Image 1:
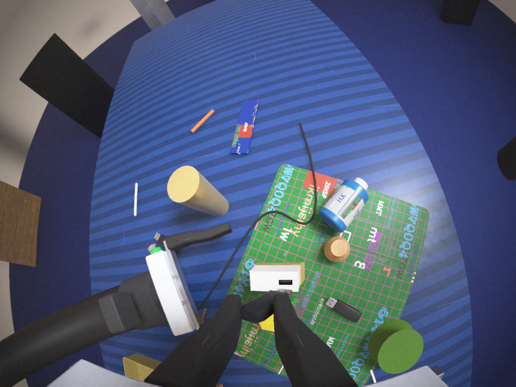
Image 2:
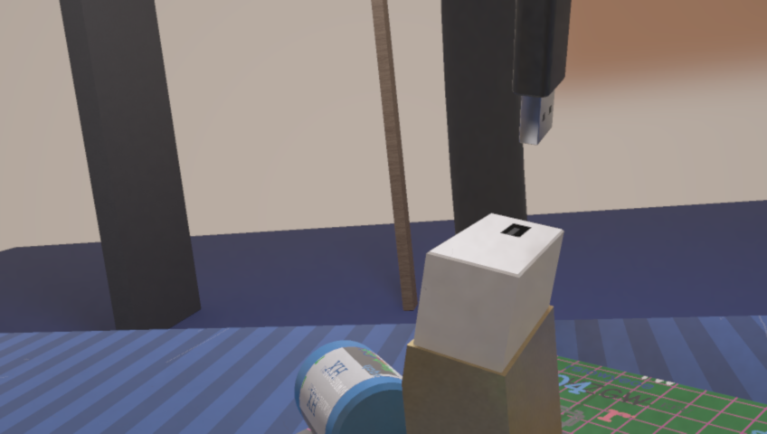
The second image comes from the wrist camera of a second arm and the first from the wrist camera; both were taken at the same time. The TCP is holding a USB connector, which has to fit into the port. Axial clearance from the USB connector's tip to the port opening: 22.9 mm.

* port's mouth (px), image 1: (285, 282)
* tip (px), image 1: (285, 291)
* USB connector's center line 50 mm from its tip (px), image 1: (250, 315)
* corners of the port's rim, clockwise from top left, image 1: (278, 279), (292, 279), (292, 284), (278, 284)
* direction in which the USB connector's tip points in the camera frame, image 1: [0.52, 0.09, 0.85]
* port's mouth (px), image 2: (516, 230)
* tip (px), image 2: (535, 135)
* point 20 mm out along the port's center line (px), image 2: (531, 148)
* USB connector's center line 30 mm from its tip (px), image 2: (544, 4)
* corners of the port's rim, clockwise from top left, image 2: (499, 233), (513, 222), (532, 227), (519, 237)
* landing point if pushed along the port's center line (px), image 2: (519, 227)
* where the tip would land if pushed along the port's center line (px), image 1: (288, 282)
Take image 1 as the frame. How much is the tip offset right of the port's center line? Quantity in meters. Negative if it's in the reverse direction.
0.0027
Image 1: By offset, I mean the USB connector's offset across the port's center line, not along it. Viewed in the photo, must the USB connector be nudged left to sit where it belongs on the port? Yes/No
Yes
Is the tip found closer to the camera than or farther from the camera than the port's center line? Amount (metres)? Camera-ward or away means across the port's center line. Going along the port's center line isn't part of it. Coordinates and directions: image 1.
closer, 0.0011 m
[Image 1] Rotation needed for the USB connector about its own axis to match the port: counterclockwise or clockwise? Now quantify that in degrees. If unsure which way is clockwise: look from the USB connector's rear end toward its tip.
counterclockwise, 2 degrees
